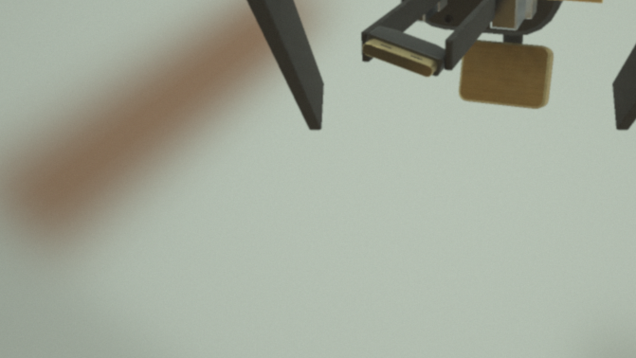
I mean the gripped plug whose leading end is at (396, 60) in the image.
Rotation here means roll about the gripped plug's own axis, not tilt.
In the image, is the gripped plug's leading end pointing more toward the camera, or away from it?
toward

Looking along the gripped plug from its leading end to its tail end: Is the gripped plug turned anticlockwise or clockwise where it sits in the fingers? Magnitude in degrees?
clockwise, 15.1°

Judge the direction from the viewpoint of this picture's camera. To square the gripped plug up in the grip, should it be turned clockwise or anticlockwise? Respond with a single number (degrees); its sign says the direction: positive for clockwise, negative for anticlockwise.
-15.1

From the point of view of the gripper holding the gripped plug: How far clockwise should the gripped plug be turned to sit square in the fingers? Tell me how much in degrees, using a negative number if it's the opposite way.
15.1
